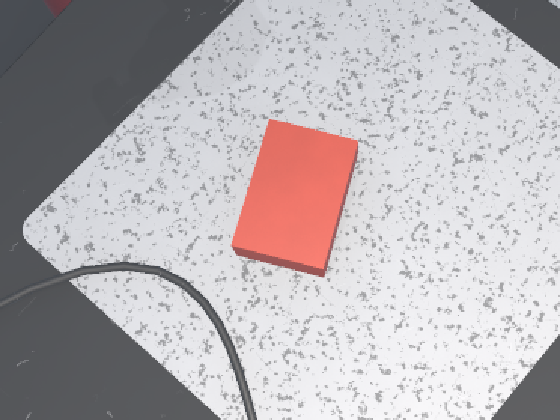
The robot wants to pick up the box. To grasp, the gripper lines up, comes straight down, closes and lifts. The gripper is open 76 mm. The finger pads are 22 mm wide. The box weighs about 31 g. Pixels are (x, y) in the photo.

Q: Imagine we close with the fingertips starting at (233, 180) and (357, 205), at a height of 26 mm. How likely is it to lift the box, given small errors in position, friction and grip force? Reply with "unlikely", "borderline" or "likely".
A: borderline
